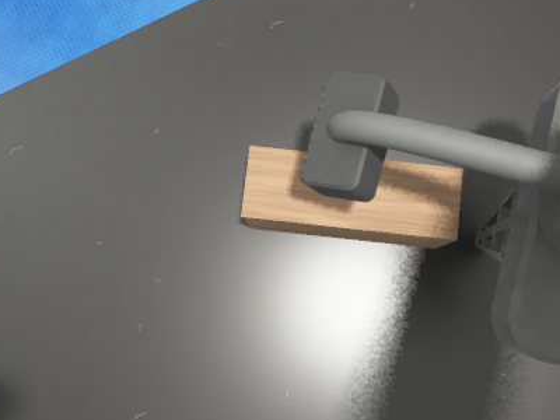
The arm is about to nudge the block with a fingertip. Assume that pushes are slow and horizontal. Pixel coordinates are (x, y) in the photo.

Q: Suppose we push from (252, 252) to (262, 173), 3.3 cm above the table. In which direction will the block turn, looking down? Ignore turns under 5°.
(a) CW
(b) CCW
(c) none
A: a
